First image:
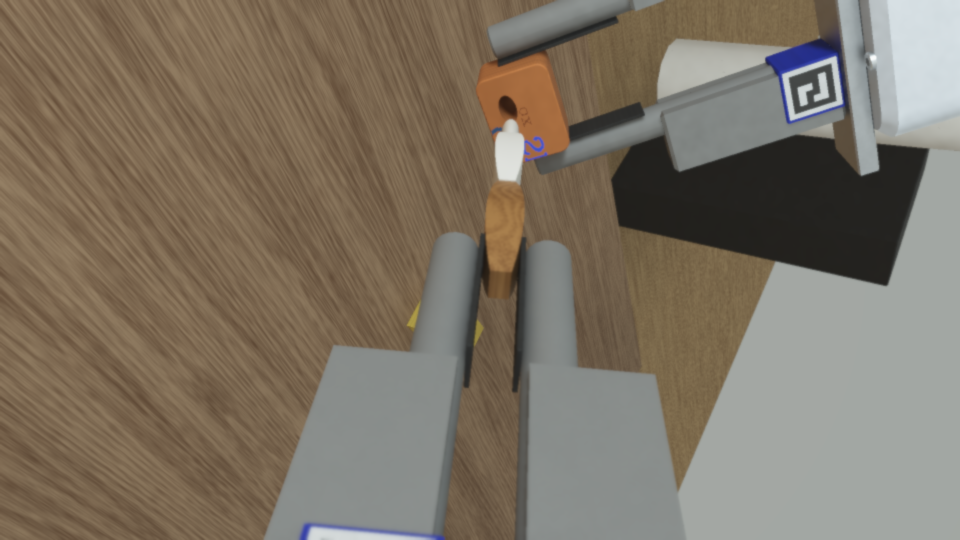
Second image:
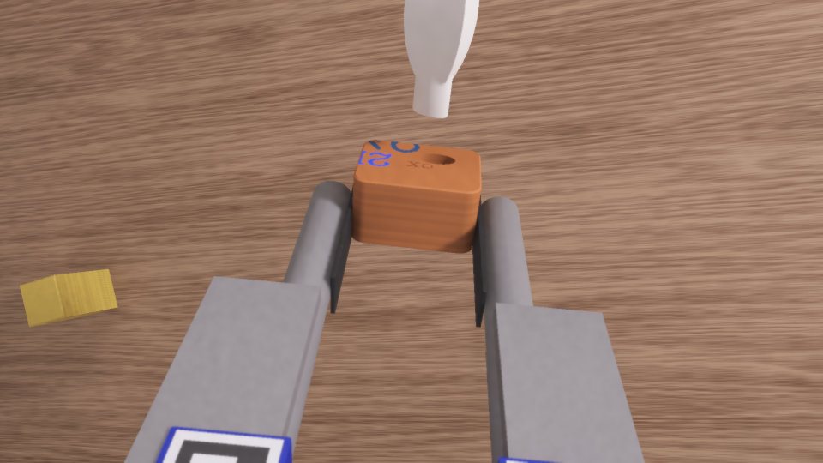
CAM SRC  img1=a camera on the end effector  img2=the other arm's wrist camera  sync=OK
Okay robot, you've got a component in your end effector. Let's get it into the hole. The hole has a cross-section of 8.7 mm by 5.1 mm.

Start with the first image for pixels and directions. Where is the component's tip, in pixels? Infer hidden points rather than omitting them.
(510, 133)
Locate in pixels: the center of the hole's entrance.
(508, 109)
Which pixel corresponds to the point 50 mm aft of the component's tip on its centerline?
(504, 220)
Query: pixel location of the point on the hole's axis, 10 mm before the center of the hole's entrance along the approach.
(506, 122)
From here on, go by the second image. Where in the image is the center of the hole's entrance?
(436, 159)
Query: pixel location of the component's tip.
(429, 112)
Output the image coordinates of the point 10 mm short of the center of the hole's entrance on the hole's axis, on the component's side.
(441, 119)
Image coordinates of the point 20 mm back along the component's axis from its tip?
(439, 22)
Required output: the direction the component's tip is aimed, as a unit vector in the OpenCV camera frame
[-0.09, 0.83, 0.55]
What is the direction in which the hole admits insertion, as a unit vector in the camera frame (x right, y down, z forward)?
[-0.08, 0.84, 0.54]
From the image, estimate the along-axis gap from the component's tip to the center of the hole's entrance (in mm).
11.3 mm
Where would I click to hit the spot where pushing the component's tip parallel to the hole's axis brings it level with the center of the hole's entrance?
(425, 158)
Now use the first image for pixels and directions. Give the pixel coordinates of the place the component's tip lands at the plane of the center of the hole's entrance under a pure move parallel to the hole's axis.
(511, 117)
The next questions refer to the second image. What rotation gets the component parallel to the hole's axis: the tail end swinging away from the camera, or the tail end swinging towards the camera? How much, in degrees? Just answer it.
0°
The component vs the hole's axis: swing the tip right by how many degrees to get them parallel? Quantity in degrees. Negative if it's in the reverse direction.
0
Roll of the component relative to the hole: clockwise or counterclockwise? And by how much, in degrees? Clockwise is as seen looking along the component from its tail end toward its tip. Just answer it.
Clockwise, 23°
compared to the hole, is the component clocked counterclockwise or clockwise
clockwise
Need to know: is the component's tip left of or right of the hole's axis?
Left
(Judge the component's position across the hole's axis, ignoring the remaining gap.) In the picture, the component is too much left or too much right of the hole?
Too much left
